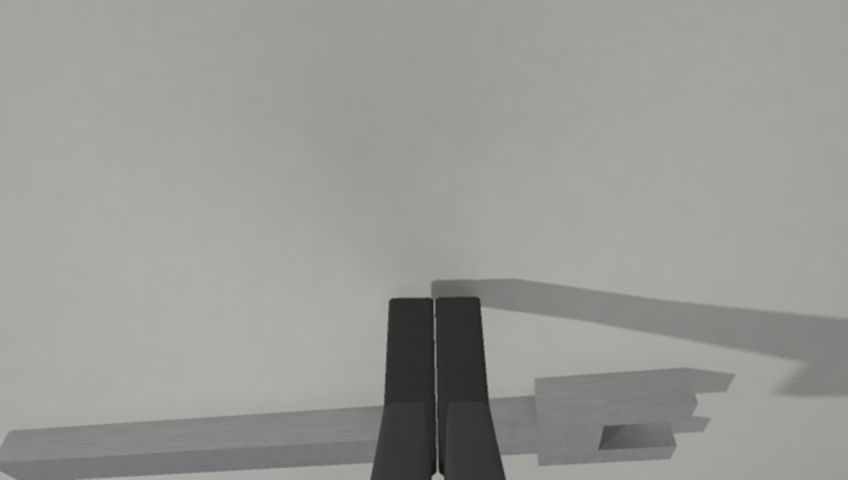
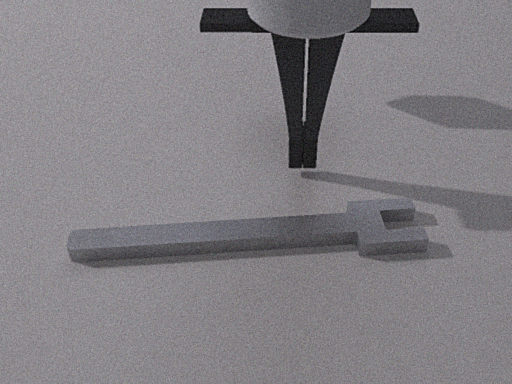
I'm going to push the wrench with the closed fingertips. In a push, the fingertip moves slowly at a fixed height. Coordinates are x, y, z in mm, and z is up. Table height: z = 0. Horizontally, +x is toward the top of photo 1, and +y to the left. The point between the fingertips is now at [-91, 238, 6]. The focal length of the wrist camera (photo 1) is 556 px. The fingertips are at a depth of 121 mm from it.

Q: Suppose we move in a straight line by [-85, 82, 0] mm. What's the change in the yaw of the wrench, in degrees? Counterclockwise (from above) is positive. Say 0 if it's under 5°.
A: 10
